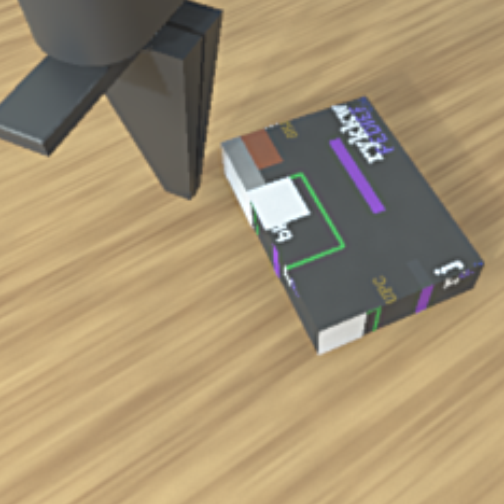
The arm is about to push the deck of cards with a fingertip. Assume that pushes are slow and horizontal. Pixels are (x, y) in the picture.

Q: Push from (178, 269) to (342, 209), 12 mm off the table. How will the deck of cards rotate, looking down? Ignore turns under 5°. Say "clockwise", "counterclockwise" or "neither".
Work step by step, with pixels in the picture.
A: In the picture, it goes mostly right.
The center of mass is at (344, 213).
The push's line passes through the center of mass.
Pushing right, through the center of mass, slides it with almost no turn.
Answer: neither
